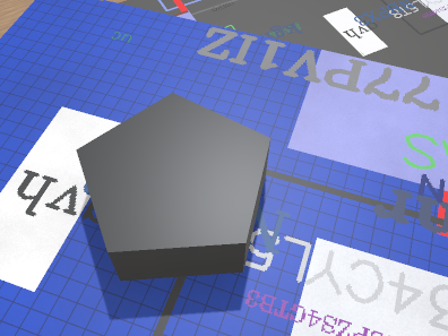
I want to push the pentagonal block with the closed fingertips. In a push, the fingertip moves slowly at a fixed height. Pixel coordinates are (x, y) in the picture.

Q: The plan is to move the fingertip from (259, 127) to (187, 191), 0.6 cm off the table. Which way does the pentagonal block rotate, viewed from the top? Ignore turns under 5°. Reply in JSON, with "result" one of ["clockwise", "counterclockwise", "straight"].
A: {"result": "straight"}
